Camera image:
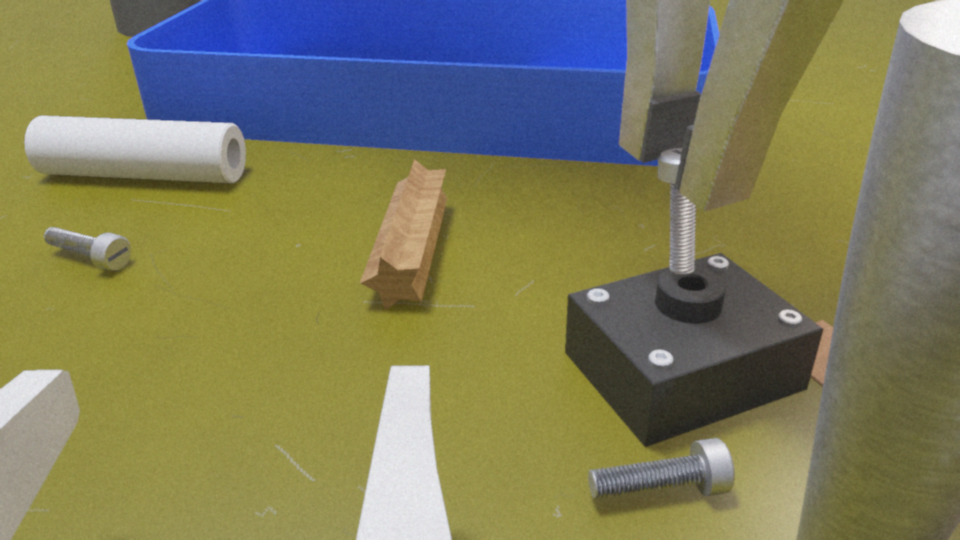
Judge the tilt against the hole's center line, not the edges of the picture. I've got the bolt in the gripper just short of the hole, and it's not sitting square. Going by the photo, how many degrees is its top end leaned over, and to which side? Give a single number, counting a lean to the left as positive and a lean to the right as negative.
7°

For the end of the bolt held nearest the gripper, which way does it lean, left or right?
left

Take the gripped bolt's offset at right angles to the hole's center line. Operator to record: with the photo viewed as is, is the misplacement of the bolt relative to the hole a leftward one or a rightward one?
Leftward

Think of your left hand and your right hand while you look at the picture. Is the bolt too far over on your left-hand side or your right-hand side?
It's too far over on the left-hand side.

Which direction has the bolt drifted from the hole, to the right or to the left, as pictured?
It has drifted to the left.

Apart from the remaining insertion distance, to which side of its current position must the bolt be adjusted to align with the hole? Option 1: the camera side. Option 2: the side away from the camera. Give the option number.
1

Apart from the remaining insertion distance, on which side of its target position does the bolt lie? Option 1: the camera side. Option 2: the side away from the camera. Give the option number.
2

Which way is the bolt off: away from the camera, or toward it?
away

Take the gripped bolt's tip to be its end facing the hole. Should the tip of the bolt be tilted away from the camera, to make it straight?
Yes
